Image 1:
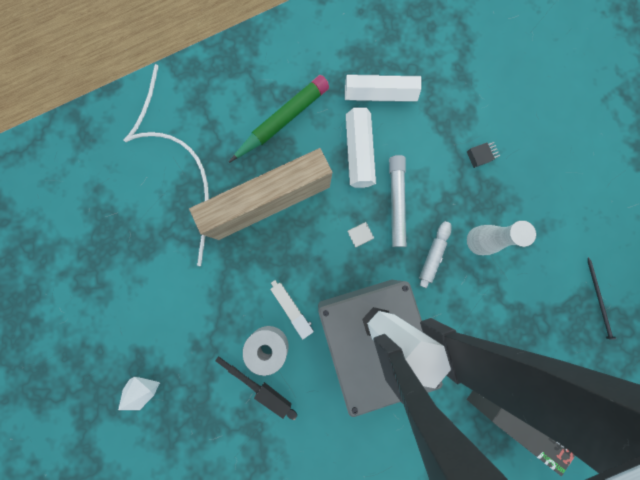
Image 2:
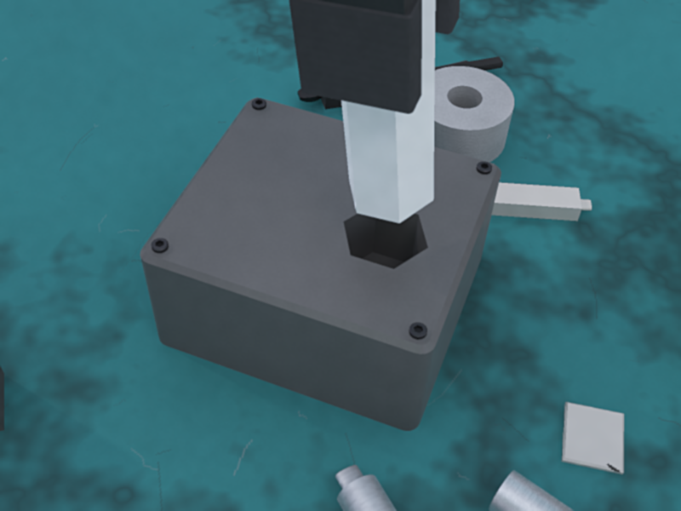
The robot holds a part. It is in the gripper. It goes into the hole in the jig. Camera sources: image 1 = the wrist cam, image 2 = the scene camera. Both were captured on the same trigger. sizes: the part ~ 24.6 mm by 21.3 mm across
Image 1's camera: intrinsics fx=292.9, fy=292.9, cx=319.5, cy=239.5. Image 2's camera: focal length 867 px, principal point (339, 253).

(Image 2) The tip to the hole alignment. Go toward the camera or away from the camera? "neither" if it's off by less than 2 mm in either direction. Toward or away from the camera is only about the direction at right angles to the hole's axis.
neither
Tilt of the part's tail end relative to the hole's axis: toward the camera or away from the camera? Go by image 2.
Toward
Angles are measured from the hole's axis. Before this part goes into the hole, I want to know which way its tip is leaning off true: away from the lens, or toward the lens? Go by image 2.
Away from the lens
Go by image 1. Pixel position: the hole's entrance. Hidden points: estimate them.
(378, 322)
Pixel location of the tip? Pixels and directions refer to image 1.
(383, 327)
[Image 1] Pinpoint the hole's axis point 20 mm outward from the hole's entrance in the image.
(383, 327)
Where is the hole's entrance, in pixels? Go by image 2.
(385, 234)
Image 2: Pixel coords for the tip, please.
(390, 190)
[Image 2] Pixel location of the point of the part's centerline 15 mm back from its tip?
(389, 151)
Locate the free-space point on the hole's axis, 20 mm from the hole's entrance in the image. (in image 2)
(390, 186)
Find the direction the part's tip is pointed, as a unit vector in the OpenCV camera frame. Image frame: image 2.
[0.08, 0.63, 0.77]
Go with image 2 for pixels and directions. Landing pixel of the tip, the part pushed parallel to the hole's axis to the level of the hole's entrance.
(386, 234)
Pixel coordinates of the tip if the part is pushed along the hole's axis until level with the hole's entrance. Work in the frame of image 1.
(378, 322)
